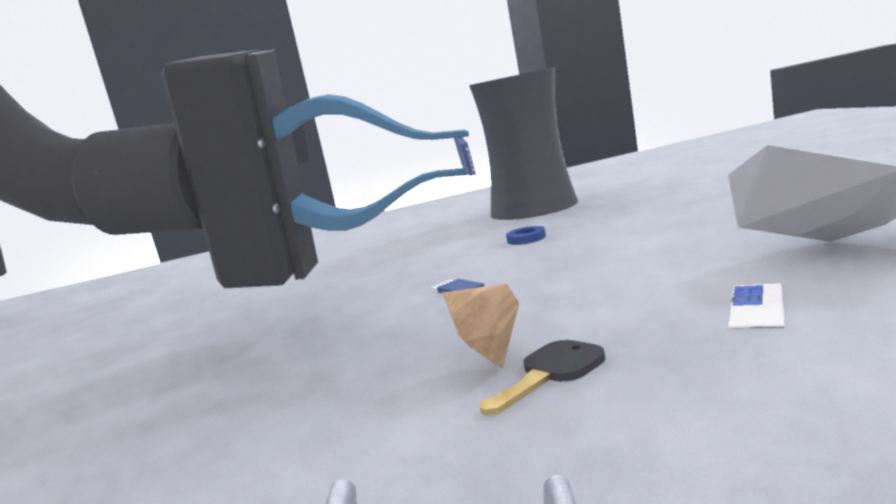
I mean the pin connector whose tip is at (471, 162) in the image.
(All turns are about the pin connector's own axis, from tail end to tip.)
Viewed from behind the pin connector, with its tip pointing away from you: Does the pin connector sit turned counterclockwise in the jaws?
No
